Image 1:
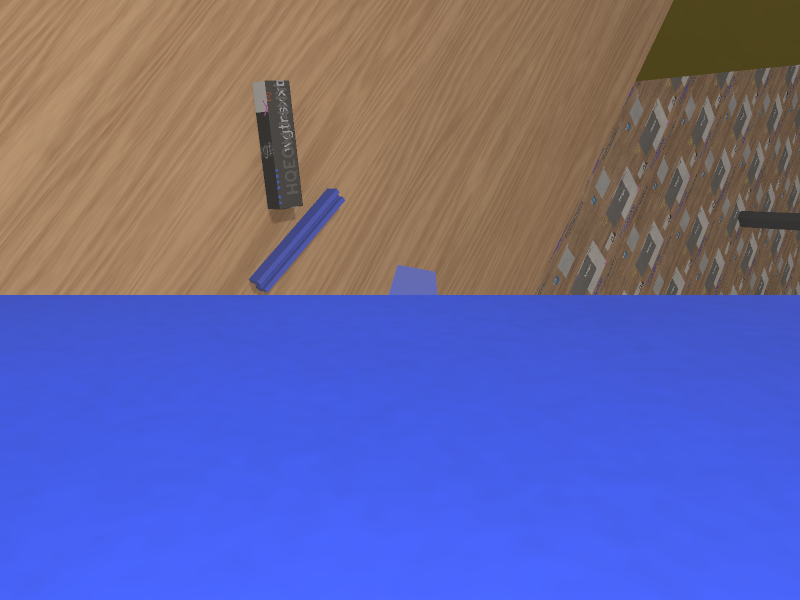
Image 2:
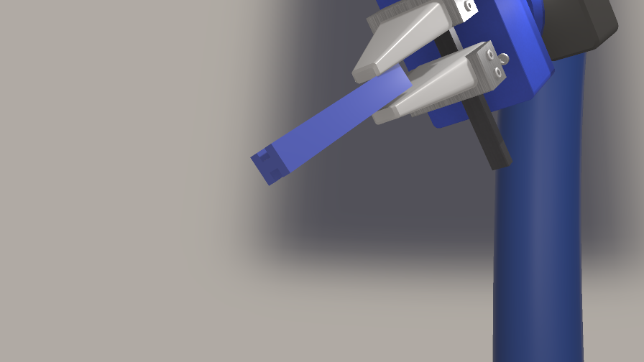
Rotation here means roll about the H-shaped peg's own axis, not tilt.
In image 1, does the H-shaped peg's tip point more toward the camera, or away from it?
Away
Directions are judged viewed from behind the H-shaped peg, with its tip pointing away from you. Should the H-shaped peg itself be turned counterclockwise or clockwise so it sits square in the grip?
Counterclockwise
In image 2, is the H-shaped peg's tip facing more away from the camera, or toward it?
Toward
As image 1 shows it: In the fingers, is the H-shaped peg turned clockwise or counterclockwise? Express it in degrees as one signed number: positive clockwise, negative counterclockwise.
10.3
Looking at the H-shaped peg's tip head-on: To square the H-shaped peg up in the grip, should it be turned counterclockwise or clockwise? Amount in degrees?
10.3° clockwise
